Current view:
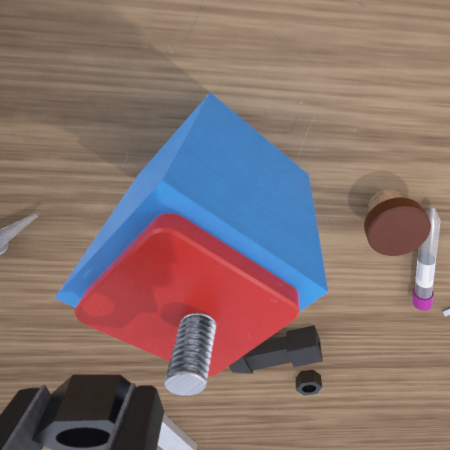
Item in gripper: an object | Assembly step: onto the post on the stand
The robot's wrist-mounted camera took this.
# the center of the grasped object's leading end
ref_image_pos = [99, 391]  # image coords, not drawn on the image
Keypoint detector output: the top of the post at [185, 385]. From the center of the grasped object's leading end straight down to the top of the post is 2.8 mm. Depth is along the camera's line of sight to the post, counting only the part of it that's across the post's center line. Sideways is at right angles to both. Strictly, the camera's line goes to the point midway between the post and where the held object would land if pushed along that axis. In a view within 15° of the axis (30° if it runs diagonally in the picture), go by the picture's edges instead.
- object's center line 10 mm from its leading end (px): [84, 437]
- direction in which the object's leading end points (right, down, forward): [-0.12, -0.56, 0.82]
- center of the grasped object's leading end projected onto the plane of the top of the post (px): [103, 381]
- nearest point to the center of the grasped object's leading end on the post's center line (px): [182, 395]
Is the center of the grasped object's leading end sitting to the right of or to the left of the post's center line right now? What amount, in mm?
left, 21.3 mm
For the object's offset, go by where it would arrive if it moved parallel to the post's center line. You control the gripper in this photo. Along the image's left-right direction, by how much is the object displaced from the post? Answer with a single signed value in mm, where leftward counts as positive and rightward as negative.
+21.3 mm
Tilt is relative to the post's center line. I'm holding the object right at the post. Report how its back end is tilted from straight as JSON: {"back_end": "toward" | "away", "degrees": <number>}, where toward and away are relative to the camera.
{"back_end": "away", "degrees": 2.5}
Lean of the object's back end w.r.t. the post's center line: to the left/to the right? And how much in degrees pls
right, 5.0°
